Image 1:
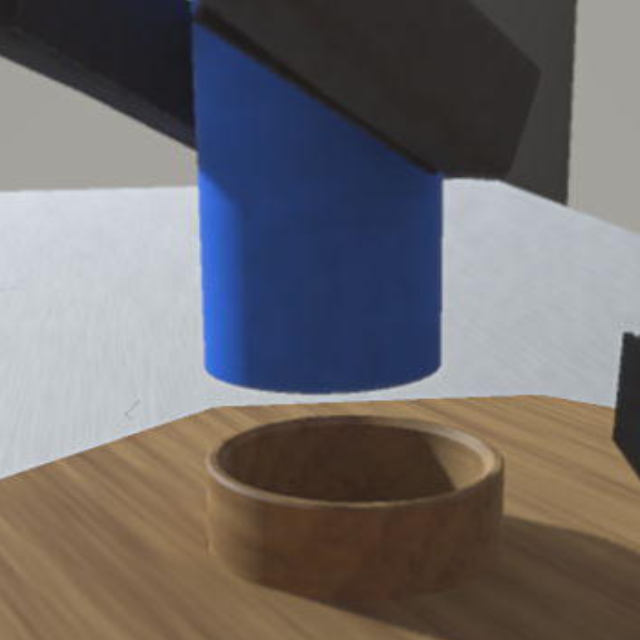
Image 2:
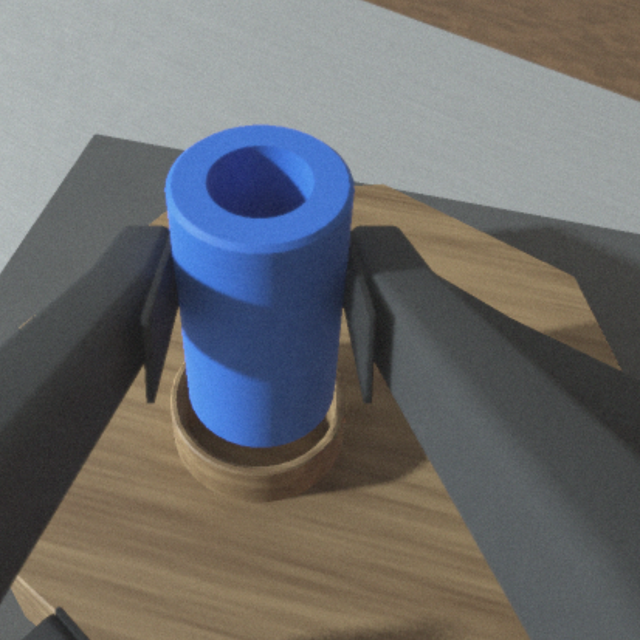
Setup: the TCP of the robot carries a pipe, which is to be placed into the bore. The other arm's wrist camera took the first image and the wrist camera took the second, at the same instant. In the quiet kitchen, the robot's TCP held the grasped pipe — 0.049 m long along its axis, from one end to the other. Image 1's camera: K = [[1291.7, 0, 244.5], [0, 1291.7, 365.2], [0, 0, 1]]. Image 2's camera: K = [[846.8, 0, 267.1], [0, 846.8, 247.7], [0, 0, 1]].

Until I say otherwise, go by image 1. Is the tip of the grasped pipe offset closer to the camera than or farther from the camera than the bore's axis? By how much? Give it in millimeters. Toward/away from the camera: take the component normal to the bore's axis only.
closer, 5 mm

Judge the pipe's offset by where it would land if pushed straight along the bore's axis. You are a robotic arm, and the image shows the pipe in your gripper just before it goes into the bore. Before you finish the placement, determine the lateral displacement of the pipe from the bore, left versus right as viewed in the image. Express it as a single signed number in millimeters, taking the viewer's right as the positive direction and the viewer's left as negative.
-4 mm

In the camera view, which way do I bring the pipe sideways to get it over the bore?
To the right

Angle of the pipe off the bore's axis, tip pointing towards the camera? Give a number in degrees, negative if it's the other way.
-0.3
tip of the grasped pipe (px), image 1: [322, 362]
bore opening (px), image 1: [353, 454]
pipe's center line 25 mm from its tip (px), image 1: [319, 136]
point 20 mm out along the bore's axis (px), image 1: [354, 288]
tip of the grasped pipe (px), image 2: [261, 382]
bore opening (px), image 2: [258, 394]
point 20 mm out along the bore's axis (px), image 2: [258, 331]
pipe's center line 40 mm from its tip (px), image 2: [260, 227]
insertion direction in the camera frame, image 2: [0.00, 0.70, 0.72]
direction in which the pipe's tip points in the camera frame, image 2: [0.00, 0.69, 0.73]
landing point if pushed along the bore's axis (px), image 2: [261, 420]
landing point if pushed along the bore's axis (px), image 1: [322, 467]

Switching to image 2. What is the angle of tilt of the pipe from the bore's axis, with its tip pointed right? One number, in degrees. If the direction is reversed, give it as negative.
0.3
